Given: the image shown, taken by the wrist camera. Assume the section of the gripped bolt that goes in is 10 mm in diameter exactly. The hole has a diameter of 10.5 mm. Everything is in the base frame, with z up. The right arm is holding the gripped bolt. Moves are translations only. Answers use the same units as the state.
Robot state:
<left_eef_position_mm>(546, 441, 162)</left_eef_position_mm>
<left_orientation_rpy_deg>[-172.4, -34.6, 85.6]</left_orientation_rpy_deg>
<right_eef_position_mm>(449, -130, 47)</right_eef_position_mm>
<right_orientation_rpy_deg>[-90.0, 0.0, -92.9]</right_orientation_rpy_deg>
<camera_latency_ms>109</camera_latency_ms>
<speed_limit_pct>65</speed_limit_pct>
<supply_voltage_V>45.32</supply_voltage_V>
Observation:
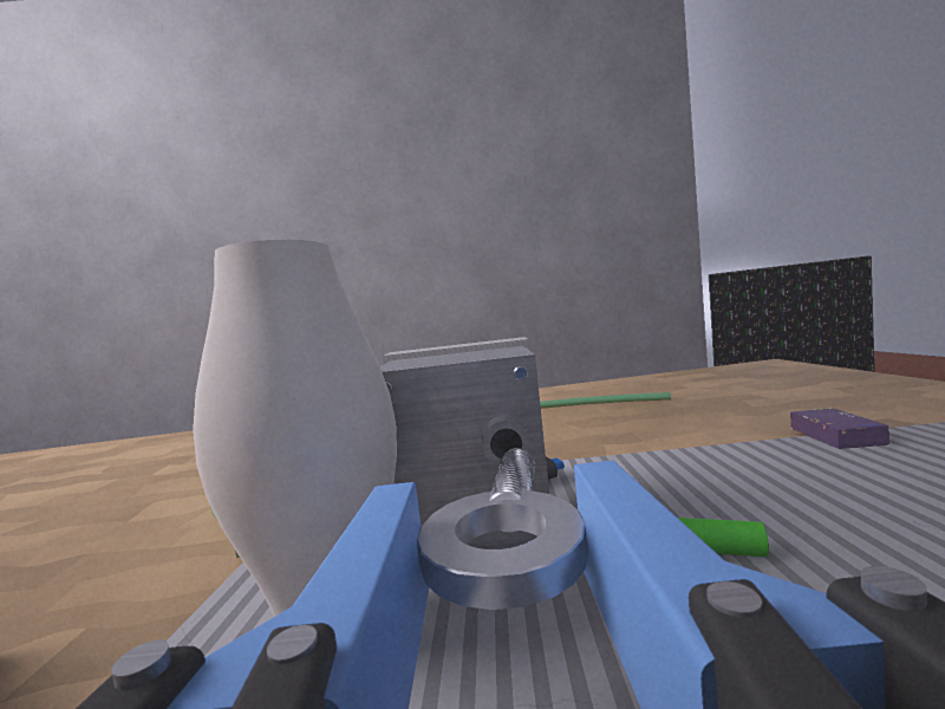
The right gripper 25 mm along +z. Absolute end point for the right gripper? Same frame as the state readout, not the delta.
(449, -130, 72)
